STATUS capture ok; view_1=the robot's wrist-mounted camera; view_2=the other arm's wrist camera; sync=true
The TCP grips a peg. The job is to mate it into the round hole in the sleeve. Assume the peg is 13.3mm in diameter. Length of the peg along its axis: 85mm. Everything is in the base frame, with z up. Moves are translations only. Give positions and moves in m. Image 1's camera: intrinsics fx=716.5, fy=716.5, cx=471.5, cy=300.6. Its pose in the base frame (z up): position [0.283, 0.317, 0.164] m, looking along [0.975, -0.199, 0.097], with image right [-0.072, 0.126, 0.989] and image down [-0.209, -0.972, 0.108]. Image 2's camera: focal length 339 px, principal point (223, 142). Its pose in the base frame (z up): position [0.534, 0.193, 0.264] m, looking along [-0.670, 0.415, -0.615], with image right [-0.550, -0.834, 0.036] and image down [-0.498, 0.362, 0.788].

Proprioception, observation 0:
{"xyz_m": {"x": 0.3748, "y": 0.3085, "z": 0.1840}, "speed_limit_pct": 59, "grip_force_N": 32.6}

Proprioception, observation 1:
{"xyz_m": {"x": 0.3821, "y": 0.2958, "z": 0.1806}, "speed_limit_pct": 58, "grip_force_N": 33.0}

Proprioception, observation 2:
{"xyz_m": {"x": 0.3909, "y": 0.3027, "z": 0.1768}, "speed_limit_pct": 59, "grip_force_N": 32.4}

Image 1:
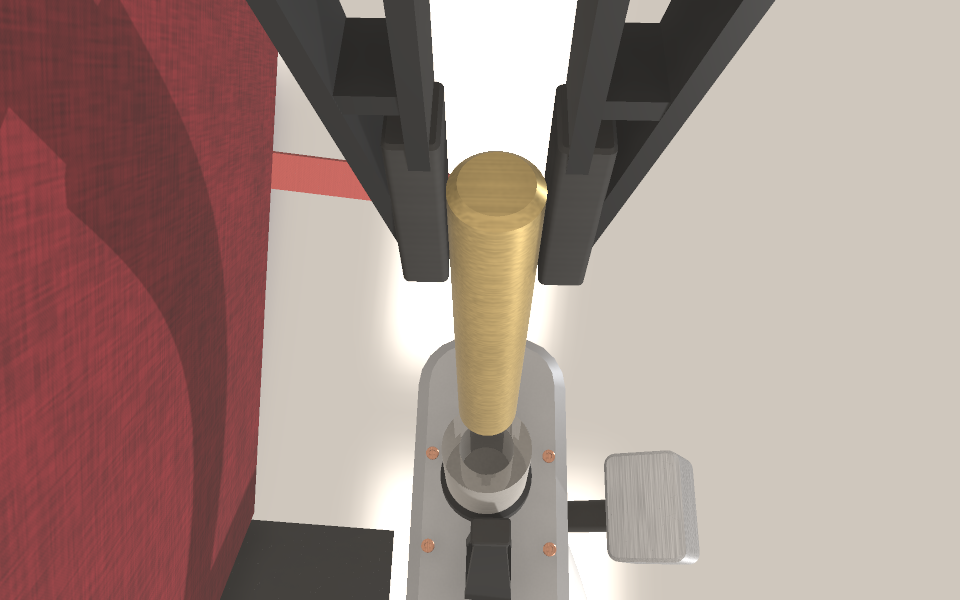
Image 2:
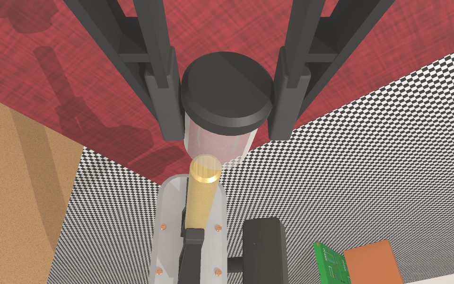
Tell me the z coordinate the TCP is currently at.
0.1768 m

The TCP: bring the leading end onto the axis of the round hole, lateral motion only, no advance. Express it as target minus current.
{"x": -0.0013, "y": -0.0015, "z": 0.0001}

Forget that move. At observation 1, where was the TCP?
{"x": 0.3821, "y": 0.2958, "z": 0.1806}
